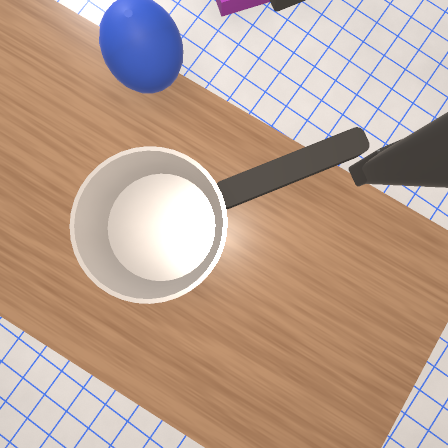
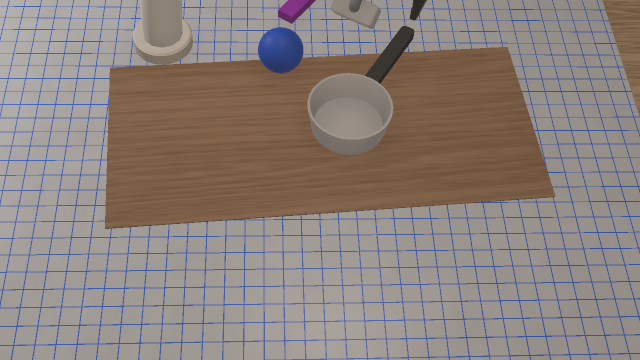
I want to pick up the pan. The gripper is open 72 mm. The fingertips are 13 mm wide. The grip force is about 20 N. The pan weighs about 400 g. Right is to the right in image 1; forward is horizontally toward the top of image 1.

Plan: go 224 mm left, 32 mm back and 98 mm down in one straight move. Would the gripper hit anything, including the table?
No.
